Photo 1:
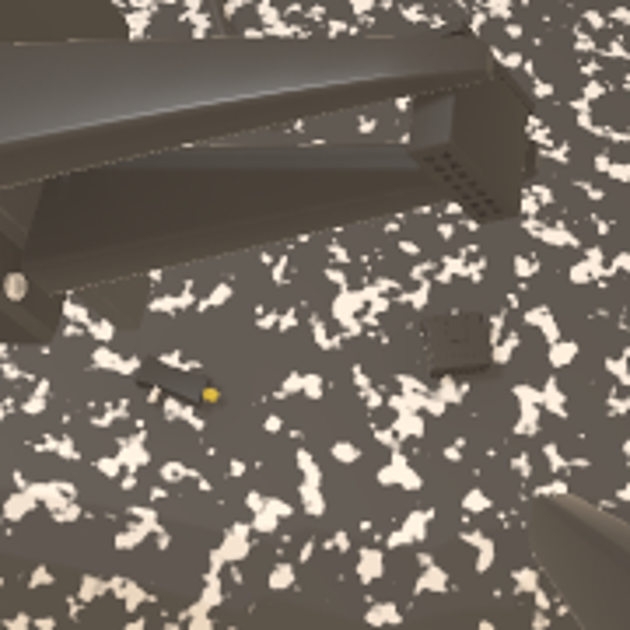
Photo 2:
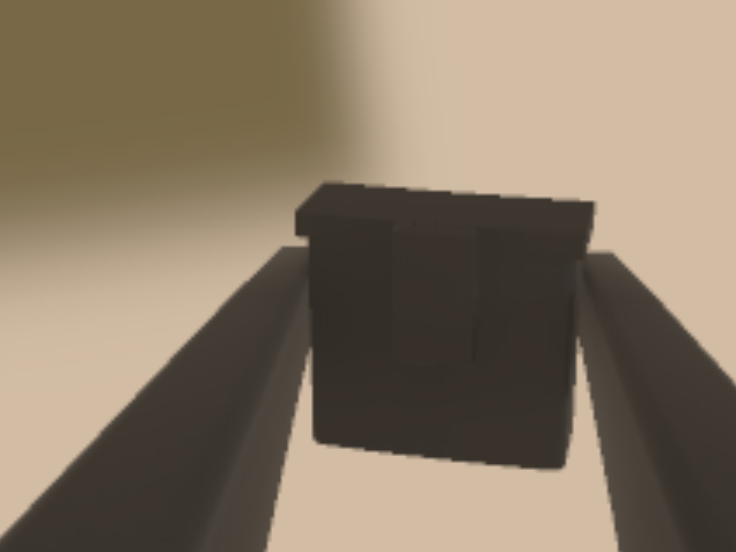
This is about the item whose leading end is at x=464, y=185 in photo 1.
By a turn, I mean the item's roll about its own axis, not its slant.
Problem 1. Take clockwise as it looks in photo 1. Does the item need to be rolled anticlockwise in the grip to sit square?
no
